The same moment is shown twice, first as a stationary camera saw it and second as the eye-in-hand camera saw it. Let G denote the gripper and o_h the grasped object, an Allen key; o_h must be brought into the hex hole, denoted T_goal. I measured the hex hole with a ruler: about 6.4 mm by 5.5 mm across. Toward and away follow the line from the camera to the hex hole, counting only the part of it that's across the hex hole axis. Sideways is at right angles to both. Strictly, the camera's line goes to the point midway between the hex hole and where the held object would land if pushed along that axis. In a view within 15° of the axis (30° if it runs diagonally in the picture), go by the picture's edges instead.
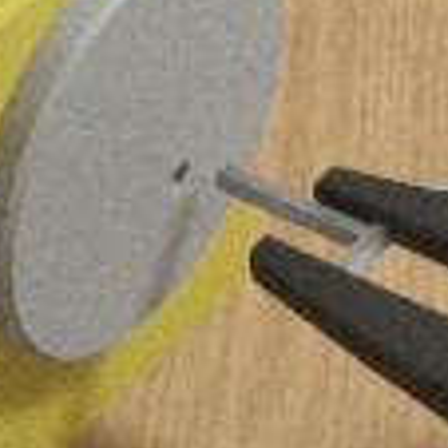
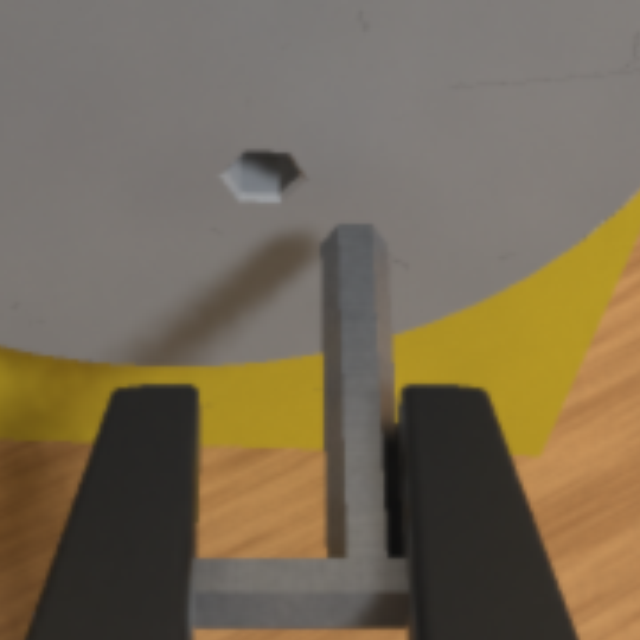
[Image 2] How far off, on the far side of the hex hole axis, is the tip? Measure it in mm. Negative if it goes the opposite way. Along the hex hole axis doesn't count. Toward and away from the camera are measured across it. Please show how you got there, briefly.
Image 2: tip at (354, 241), hex hole at (263, 177)
Image 1: tip at (222, 176), hex hole at (179, 178)
Let g be the gap along the axis, d the offset away from image 2's camera, and s the offset to the right in image 2
s ≈ 7.4 mm
In image 2 it looks 5.6 mm out along the axis: 0.76 g + 0.65 d - 0.02 s = 5.6
In image 1 it looks -4.2 mm across the axis (down is positive): 0.57 d - 0.82 s = -4.2
Solving: g = 4.8 mm, d = 3.3 mm
Answer: 3.3
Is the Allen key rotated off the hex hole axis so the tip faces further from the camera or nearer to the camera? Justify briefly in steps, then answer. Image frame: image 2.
Tip at (354, 241)
30 mm back along its center line: (364, 533)
If it were straight, that would be at (372, 556)
The difference has a component of 20.6 px nearer to the camera
At about 6.27 px/mm, that's 20.6 / 6.27 = 3.3 mm
Its back end leans asin(3.3 / 30) = 6° that way, so its tip points further from the camera
Answer: further
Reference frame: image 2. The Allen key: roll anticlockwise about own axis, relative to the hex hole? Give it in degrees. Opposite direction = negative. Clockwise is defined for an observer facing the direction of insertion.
6
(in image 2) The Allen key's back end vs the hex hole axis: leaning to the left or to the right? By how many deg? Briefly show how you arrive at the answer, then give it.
Tip at (354, 241)
30 mm back along its center line: (364, 533)
If it were straight, that would be at (372, 556)
The difference has a component of 8.3 px to the left
At about 13.4 px/mm, that's 8.3 / 13.4 = 0.6 mm
Its back end leans asin(0.6 / 30) = 1° that way, so its tip points to the right
Answer: 1 deg left
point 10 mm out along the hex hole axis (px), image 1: (221, 200)
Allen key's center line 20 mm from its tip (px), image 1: (306, 214)
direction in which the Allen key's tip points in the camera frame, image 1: [-0.75, -0.24, 0.62]
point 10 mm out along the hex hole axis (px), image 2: (265, 271)
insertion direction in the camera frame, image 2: [-0.03, -0.85, 0.53]
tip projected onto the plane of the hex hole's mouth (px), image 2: (351, 198)
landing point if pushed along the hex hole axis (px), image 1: (202, 166)
